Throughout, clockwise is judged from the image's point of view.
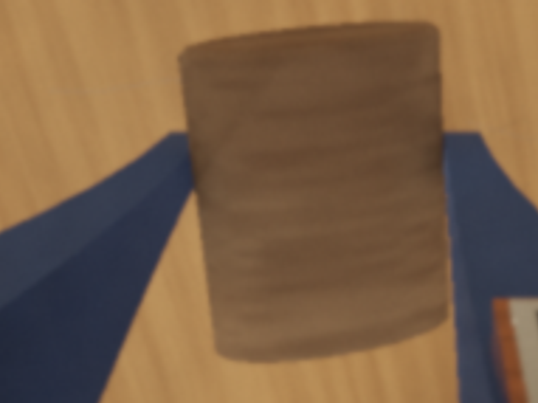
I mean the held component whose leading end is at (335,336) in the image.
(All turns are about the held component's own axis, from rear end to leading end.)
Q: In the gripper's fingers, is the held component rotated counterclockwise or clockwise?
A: counterclockwise
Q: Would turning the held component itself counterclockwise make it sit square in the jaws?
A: no
